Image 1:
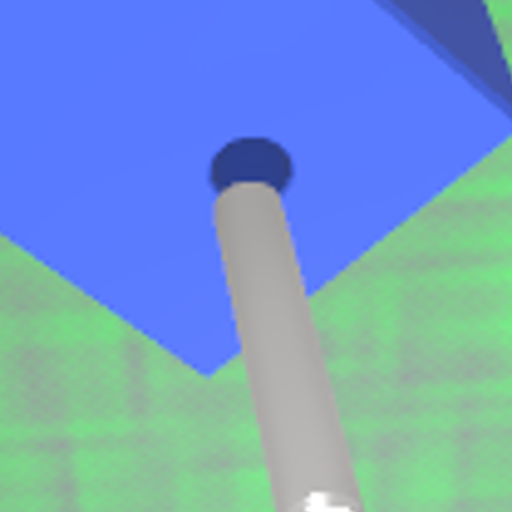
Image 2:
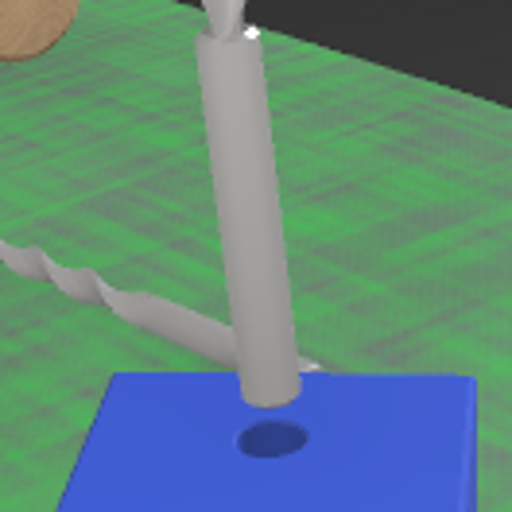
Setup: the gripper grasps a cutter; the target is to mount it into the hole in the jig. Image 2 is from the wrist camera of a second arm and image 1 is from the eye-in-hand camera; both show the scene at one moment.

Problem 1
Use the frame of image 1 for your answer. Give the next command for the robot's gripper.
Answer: Tilt the cutter's rear end 3.8° left, pivoting on its leading end. Move the cutter 0.7 mm right. Then slide it straight in.
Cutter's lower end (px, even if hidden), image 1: (246, 206)
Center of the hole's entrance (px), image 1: (250, 172)
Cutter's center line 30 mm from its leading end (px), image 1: (309, 468)
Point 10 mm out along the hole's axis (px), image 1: (260, 246)
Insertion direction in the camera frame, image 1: [0.00, -0.59, 0.81]
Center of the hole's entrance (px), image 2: (270, 437)
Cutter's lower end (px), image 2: (272, 397)
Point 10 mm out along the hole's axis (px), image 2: (264, 344)
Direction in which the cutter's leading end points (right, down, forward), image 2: [0.10, 0.83, 0.55]
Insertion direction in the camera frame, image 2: [0.05, 0.80, 0.59]
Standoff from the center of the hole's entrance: 4.7 mm
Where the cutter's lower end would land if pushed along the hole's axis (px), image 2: (275, 440)
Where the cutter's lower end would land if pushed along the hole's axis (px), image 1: (242, 172)
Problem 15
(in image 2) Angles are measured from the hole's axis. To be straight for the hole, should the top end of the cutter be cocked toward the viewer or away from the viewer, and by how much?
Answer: Toward the viewer, 2.6°
